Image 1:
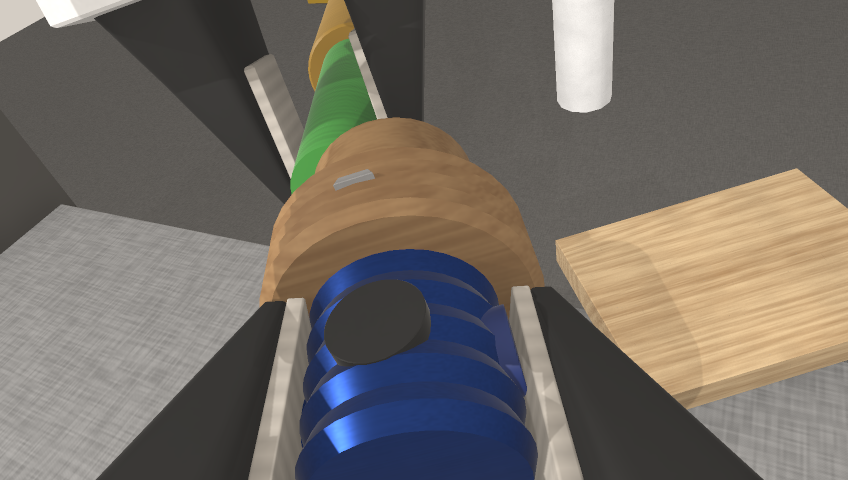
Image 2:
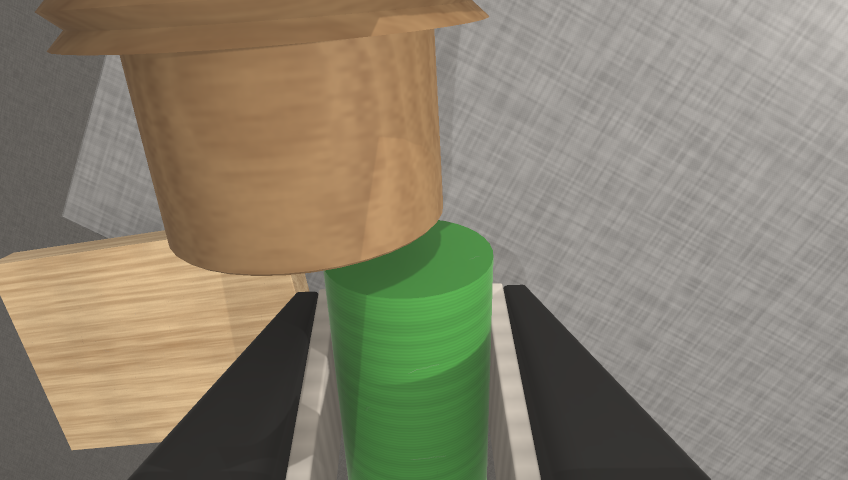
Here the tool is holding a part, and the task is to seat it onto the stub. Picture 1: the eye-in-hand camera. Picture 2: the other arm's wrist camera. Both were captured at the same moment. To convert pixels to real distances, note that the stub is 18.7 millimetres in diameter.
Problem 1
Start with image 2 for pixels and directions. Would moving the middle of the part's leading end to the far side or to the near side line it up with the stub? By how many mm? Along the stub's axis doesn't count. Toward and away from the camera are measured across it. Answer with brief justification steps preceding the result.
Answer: Image 2: leading end at (310,215), stub at (407,253)
Image 1: leading end at (394,189), stub at (341,189)
Let g be the gap along the axis, d the offset away from image 2's camera, and s the offset to the right in image 2
s ≈ -10.2 mm
In image 2 it looks 4.5 mm out along the axis: 0.89 g + 0.46 d + 0.04 s = 4.5
In image 1 it looks 9.3 mm across the axis (right is positive): 0.58 d - 0.82 s = 9.3
Solving: g = 4.7 mm, d = 1.6 mm
Answer: 1.6 mm to the near side
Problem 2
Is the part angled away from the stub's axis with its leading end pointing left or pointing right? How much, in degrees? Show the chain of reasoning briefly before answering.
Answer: Leading end at (310,215)
20 mm back along its center line: (280,17)
If it were straight, that would be at (285,17)
The difference has a component of 5.9 px left
At about 10.94 px/mm, that's 5.9 / 10.94 = 0.5 mm
Its back end leans asin(0.5 / 20) = 1° that way, so its leading end points right
Answer: 1 deg right
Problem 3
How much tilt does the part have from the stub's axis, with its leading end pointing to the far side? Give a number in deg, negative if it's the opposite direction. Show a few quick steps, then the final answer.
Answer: If it were straight, the part would be seen about 67° from end-on
It's seen about 70° from end-on
Its back end leans 70 - 67 = 3° to the far side, so its leading end points to the near side
Answer: -3
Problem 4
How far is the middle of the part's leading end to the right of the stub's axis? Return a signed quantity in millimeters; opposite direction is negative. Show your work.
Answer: Leading end at (310,215), stub at (407,253)
Gap along the axis ≈ 4.6 mm
Pushed straight on, it lands at (315,253)
Its miss has a component of 92.7 px left
Scale that way ≈ 9.09 px/mm
Offset = 92.7 / 9.09 = 10.2 mm
Answer: -10.2
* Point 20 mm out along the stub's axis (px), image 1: (331,255)
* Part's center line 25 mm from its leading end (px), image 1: (402,286)
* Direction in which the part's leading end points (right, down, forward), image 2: [0.06, 0.91, 0.40]
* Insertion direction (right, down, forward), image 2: [0.03, 0.90, 0.44]
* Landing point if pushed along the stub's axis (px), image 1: (394,176)
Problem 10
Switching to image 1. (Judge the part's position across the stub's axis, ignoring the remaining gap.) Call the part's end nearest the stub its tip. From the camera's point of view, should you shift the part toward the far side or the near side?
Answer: The far side
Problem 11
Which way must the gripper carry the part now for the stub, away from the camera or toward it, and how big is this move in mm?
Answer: Away from the camera, 3.7 mm.
